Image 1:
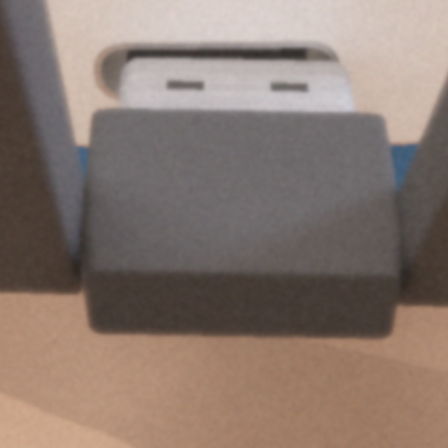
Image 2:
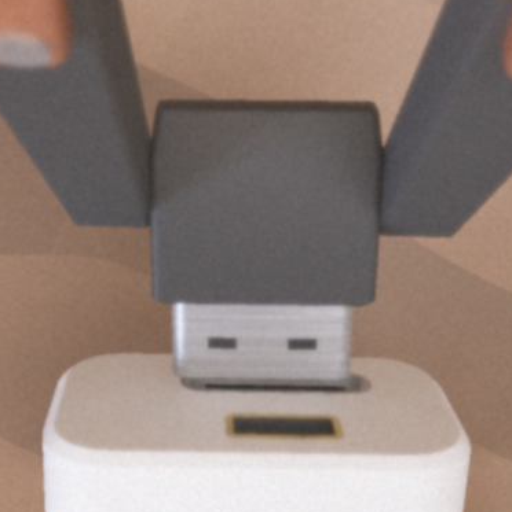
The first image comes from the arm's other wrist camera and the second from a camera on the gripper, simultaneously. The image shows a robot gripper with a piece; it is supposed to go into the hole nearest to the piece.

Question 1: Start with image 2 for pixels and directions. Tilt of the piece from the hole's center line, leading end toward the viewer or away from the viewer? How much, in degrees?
2° away

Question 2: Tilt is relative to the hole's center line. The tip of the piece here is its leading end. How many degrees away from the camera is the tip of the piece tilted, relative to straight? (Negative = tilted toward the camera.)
2°

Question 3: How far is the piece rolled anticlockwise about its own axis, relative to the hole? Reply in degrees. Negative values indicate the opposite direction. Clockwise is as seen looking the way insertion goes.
-3

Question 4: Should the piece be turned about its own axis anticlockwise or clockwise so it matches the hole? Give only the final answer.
Anticlockwise

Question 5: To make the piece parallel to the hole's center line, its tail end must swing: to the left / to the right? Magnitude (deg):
1° right
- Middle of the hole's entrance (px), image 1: (216, 71)
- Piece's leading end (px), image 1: (235, 80)
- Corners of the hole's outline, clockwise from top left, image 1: (99, 49), (333, 46), (331, 93), (103, 95)
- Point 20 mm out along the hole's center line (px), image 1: (212, 191)
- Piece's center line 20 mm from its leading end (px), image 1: (238, 195)
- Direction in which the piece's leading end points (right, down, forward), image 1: [0.01, -0.71, 0.71]
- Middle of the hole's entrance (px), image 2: (275, 381)
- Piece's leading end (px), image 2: (261, 371)
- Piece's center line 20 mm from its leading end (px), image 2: (264, 229)
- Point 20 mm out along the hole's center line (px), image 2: (283, 239)
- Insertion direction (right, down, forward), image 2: [-0.03, 0.94, 0.34]
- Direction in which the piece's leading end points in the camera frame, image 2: [0.00, 0.92, 0.38]
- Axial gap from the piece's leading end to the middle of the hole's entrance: 1.4 mm
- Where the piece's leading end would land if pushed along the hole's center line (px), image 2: (260, 381)
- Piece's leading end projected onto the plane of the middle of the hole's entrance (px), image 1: (235, 72)

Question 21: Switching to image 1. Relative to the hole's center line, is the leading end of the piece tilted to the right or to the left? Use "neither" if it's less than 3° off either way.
neither

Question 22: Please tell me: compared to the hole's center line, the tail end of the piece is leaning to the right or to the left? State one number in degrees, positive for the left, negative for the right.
-1
